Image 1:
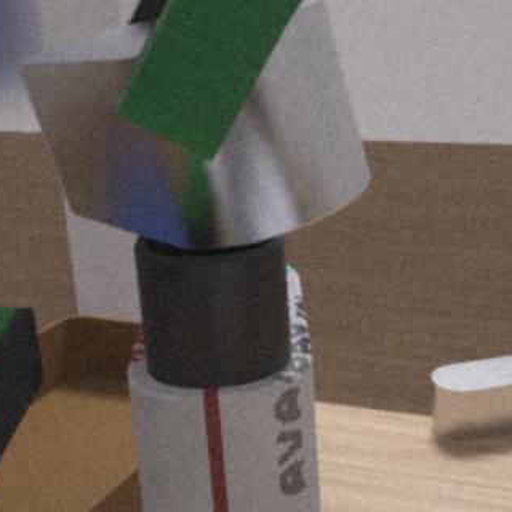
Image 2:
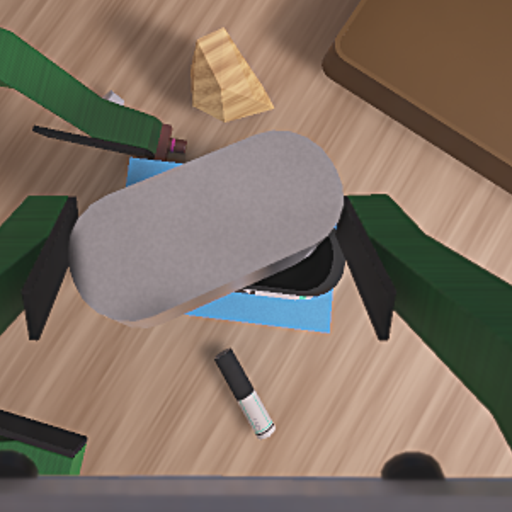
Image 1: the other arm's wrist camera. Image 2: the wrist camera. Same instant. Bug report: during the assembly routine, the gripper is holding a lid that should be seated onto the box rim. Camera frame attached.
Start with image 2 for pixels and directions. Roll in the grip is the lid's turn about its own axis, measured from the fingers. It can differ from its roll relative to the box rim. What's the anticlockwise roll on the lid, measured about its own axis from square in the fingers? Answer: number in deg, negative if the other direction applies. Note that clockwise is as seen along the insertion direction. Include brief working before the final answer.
Across its leading end, its midline runs from (95, 291) to (314, 196)
Square in the fingers, that would run from (88, 243) to (327, 242)
So it's rolled about 23° anticlockwise
Answer: 23
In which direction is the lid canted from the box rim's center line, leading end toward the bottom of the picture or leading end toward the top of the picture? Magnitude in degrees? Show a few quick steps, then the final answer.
Leading end at (207, 242)
20 mm back along its center line: (207, 222)
If it were straight, that would be at (207, 243)
The difference has a component of 21.1 px toward the top of the picture
At about 4.98 px/mm, that's 21.1 / 4.98 = 4.2 mm
Its tail end leans asin(4.2 / 20) = 12° that way, so its leading end points toward the bottom of the picture
Answer: 12° down
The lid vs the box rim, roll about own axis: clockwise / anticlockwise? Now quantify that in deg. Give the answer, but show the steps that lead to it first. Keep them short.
Across its leading end, its midline runs from (95, 291) to (314, 196)
Matched to the box rim, that would run from (90, 228) to (328, 257)
So it's rolled about 30° anticlockwise
Answer: 30° anticlockwise
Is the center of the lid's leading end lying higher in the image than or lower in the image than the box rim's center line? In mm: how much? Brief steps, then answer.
Leading end at (207, 242), box rim at (242, 248)
Gap along the axis ≈ 4.4 mm
Pushed straight on, it lands at (207, 242)
Its miss has a component of 5.4 px toward the top of the picture
Scale that way ≈ 4.12 px/mm
Offset = 5.4 / 4.12 = 1.3 mm
Answer: 1.3 mm higher
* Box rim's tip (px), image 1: (213, 209)
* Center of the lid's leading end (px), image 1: (206, 194)
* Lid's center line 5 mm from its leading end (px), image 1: (195, 159)
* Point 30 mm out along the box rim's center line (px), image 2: (251, 251)
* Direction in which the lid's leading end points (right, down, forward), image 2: [0.02, 0.36, 0.93]
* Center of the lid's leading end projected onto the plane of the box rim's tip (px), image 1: (209, 225)
